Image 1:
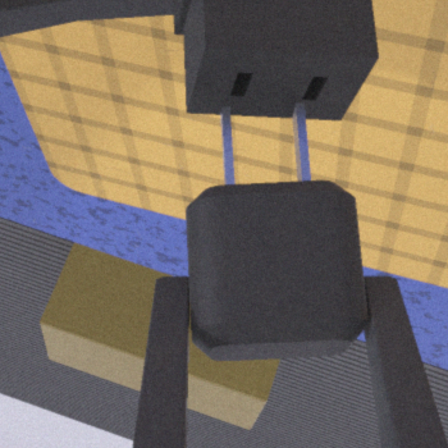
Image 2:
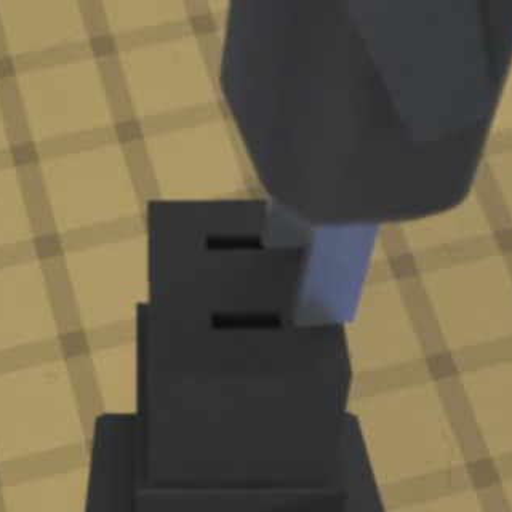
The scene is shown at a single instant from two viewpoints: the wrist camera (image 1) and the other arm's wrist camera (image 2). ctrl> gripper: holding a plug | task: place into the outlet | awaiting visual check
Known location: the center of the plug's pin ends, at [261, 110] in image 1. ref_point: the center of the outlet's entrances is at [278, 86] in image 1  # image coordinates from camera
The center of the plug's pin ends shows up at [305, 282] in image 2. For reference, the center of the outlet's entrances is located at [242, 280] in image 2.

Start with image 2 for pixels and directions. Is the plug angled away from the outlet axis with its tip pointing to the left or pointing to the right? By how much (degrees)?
4 degrees left

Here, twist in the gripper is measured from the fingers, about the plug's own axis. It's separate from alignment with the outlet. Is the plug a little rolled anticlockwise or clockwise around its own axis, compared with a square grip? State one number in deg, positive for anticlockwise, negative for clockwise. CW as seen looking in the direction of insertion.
0

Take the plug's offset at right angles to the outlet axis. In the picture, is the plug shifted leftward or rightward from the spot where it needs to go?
It's shifted rightward.

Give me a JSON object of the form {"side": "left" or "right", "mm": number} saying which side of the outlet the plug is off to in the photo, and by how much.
{"side": "right", "mm": 7}

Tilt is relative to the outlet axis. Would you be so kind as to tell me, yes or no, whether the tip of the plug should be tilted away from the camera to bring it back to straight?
Yes

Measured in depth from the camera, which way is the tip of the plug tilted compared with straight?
Toward the camera

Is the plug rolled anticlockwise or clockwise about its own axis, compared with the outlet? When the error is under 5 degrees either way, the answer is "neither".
Anticlockwise

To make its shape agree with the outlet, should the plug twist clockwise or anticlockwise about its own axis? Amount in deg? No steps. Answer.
10 degrees clockwise

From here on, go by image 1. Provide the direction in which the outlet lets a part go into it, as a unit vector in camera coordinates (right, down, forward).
[-0.03, -0.93, 0.36]

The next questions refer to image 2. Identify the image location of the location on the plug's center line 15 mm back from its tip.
[331, 163]

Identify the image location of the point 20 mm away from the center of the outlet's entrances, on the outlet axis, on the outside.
[254, 120]

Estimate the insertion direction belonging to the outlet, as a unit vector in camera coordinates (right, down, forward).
[0.00, 0.66, 0.75]

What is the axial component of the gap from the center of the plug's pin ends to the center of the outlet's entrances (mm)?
1

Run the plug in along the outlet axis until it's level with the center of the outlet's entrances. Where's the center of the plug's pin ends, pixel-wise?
[304, 288]

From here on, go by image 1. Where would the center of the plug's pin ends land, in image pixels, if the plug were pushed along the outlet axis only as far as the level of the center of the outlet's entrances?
[261, 106]
